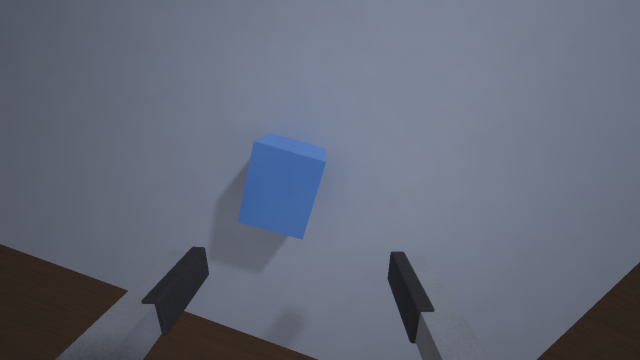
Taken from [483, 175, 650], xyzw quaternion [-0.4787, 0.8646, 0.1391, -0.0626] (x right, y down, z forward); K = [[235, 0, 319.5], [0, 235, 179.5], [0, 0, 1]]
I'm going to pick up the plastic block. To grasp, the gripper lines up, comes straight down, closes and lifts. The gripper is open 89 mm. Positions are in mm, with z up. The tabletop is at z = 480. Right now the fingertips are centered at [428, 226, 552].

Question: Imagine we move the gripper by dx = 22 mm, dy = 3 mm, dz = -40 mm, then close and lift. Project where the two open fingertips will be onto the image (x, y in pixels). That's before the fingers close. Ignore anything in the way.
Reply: [211, 198] and [351, 201]

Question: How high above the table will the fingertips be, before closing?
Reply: 33 mm

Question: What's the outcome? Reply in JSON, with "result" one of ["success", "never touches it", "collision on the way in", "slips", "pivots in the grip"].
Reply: {"result": "success"}
